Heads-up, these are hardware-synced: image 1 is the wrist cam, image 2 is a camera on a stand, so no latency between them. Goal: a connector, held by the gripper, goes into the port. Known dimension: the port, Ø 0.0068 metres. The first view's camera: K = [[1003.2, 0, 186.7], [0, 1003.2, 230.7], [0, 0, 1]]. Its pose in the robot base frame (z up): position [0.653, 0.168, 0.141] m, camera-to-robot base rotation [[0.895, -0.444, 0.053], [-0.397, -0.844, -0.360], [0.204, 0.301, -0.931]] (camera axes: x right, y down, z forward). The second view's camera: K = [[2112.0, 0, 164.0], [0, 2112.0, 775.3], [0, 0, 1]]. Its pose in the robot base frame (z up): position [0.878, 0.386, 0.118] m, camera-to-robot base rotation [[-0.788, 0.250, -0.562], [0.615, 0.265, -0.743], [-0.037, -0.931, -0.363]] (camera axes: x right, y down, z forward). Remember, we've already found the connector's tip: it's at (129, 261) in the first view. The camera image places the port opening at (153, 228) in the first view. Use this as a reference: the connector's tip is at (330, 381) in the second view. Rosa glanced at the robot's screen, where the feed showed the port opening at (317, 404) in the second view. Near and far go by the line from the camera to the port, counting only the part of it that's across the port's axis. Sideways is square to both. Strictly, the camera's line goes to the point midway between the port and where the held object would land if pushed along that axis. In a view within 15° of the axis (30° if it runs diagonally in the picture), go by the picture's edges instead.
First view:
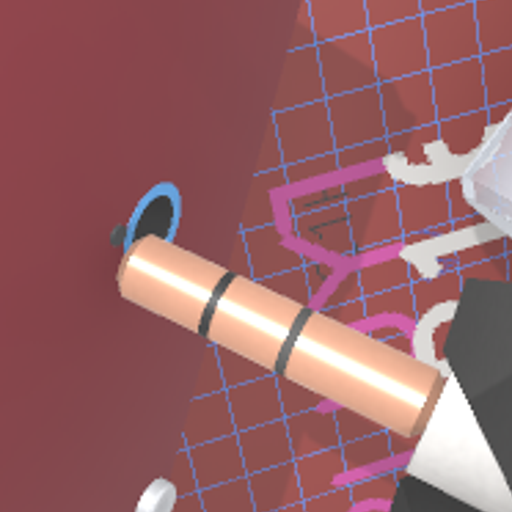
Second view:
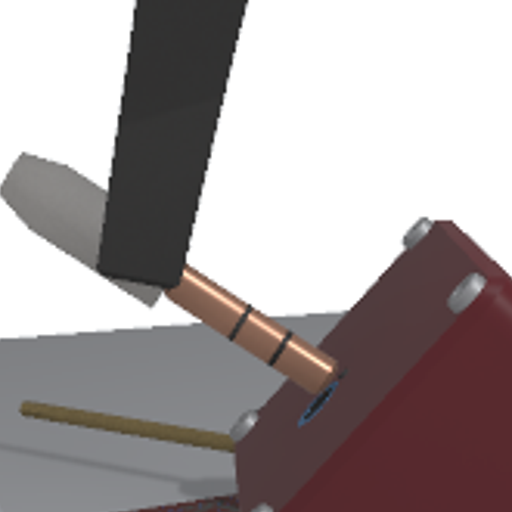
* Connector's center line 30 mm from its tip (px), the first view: (434, 408)
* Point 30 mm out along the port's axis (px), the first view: (451, 350)
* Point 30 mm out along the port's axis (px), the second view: (176, 277)
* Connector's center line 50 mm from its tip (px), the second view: (64, 207)
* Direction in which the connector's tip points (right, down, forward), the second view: [0.84, 0.53, 0.09]
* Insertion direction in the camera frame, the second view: [0.75, 0.62, 0.23]
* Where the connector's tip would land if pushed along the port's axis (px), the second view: (332, 383)
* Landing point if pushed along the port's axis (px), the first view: (124, 259)
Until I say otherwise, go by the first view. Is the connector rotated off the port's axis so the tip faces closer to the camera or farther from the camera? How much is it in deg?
Closer, 11°
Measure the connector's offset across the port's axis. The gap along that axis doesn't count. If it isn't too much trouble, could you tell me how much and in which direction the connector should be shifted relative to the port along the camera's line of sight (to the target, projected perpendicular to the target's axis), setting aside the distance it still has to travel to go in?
2.7 mm away from the camera
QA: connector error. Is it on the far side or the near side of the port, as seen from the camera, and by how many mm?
Near side, 2.7 mm
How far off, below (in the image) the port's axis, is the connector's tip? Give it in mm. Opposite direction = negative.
3.7
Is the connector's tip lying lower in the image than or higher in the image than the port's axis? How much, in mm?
Lower, 3.7 mm
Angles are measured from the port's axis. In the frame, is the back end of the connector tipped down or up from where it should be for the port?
down
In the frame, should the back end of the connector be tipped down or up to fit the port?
up
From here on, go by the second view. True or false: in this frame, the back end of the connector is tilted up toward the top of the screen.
False
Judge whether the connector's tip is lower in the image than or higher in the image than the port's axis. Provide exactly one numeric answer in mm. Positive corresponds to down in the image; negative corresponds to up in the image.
-4.0
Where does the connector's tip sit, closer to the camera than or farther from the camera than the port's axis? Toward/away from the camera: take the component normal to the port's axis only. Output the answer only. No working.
Farther
